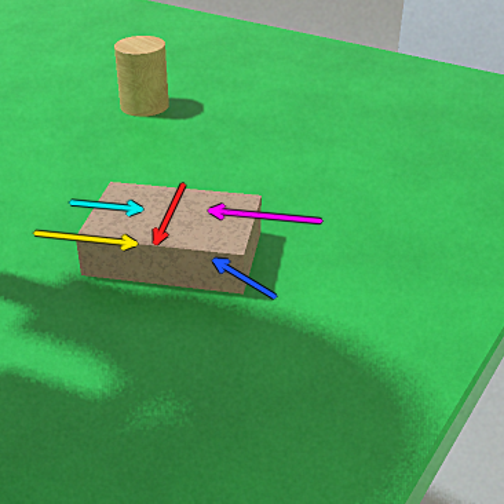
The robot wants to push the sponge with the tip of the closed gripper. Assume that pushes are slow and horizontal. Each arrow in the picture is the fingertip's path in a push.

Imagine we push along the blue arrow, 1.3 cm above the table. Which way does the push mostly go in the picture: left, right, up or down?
left

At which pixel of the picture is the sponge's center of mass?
(173, 234)

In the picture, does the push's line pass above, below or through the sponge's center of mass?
Through it

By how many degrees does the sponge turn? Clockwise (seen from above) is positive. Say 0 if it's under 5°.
0
